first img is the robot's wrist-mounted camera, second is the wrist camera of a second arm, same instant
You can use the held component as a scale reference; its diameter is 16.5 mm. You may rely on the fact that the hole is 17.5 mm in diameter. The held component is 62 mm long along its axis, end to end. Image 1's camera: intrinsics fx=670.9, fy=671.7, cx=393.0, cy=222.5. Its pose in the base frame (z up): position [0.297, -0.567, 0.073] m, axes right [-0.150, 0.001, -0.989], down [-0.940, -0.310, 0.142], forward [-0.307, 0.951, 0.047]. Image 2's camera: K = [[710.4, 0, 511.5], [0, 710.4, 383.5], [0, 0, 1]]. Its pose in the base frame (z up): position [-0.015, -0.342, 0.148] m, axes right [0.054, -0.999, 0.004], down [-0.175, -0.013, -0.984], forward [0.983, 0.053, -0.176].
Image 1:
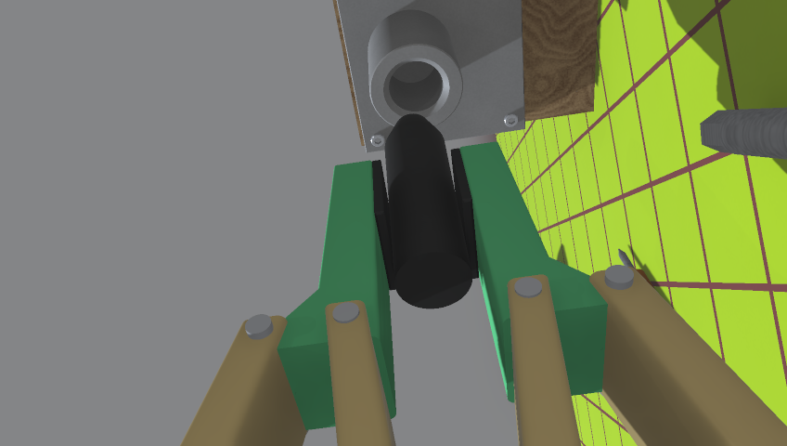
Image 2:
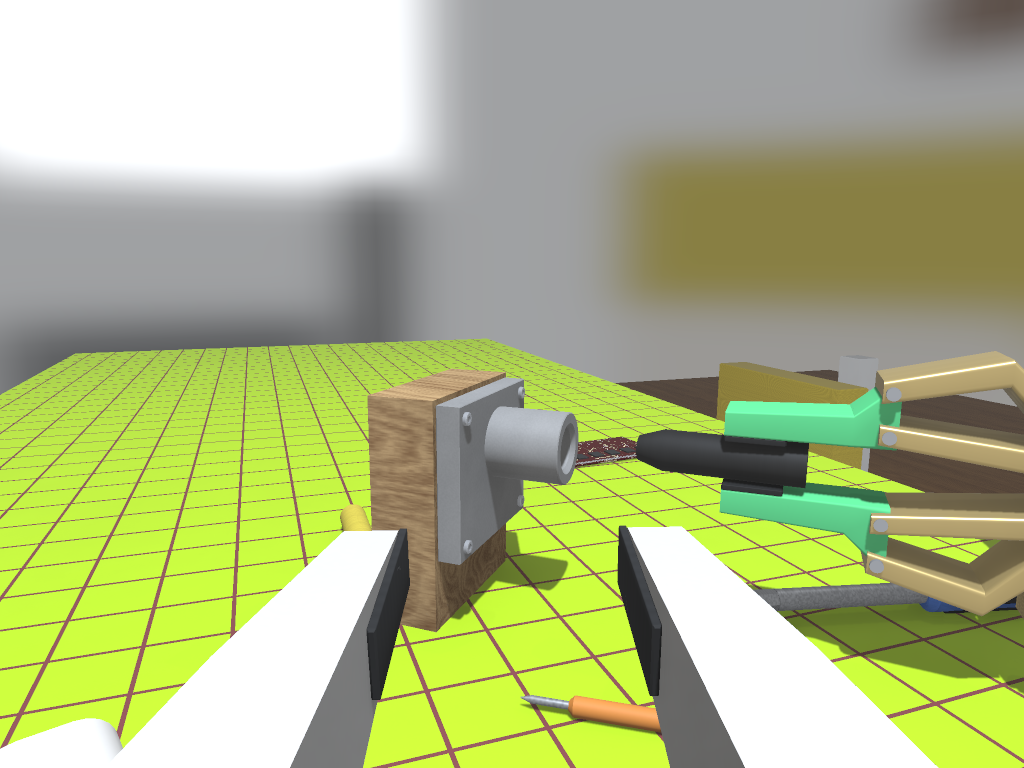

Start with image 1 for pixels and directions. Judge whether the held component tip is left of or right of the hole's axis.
Left

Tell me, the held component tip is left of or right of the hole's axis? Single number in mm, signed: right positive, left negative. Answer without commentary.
-3.1
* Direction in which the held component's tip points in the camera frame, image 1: [-0.05, -0.62, 0.78]
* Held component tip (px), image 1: (412, 129)
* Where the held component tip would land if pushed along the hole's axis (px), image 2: (569, 440)
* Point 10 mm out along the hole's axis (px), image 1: (418, 103)
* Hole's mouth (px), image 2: (568, 448)
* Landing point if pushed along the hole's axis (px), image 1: (405, 85)

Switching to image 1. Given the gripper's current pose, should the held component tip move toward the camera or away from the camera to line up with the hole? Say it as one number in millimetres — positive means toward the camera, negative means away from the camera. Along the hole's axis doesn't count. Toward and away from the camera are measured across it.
-2.0

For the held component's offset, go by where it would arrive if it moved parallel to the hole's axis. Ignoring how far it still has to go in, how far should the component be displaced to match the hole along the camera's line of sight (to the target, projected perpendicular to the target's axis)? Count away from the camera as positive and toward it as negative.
+2.0 mm
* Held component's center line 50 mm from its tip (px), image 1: (428, 243)
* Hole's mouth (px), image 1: (416, 89)
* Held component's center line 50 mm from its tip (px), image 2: (771, 461)
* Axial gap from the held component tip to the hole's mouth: 28.9 mm
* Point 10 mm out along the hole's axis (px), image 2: (591, 451)

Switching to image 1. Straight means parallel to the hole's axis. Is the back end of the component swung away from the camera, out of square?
Yes

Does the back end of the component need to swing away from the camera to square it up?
No
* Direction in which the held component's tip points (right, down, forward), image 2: [-0.91, -0.07, 0.40]
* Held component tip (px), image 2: (639, 447)

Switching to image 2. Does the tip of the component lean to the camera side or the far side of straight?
It leans to the far side, by 2°.

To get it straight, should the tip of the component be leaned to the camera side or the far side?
Lean it 2° to the camera side.

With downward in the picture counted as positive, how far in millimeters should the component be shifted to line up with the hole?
+3.5 mm

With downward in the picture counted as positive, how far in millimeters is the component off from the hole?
-3.5 mm
